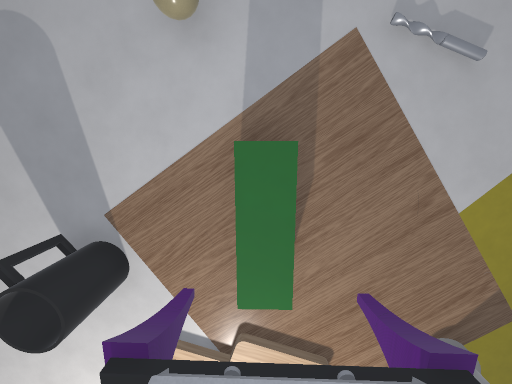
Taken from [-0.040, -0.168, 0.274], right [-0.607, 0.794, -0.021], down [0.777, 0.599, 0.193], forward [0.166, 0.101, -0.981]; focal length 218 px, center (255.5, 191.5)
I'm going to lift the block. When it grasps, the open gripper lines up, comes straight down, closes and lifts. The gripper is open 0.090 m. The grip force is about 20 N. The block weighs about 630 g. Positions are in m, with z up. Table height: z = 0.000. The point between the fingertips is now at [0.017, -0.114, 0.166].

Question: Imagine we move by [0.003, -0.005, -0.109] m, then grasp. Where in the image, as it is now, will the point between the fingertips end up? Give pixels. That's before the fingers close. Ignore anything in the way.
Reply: [262, 225]

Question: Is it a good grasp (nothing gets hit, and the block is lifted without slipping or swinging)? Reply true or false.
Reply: true

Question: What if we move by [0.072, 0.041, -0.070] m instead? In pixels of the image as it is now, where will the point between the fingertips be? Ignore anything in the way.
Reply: [256, 323]

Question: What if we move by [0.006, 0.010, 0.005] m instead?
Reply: [283, 318]
